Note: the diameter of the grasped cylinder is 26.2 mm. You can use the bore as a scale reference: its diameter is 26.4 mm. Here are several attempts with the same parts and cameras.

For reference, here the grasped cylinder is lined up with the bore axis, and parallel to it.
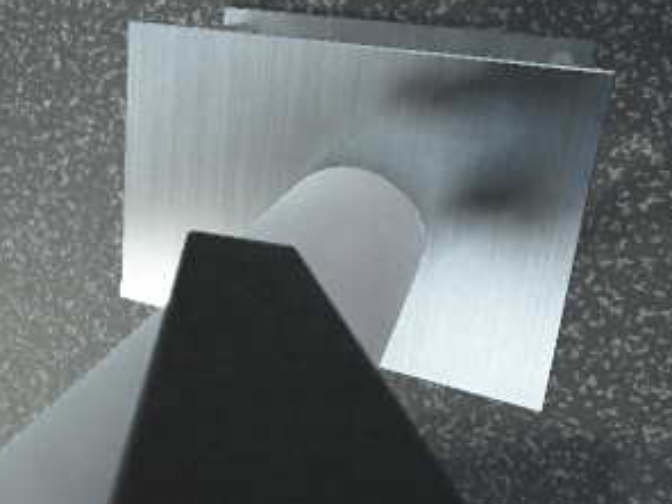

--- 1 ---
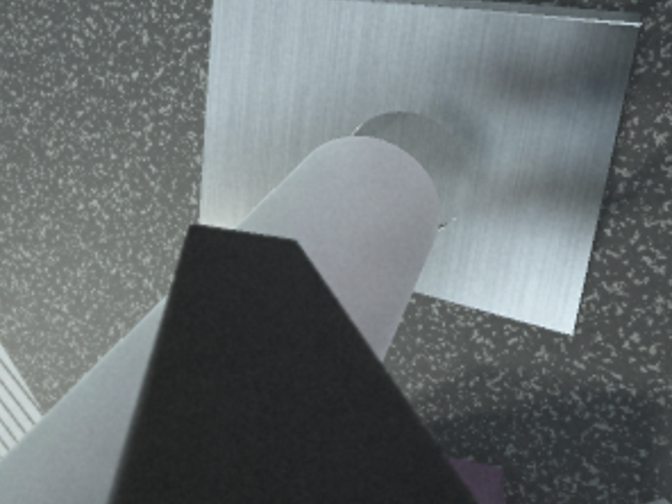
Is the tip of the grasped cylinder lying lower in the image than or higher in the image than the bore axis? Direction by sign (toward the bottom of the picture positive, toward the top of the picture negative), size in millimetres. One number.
-0.1
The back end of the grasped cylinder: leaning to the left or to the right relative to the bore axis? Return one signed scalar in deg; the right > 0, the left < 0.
3
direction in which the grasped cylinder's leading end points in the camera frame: [0.45, -0.32, 0.83]
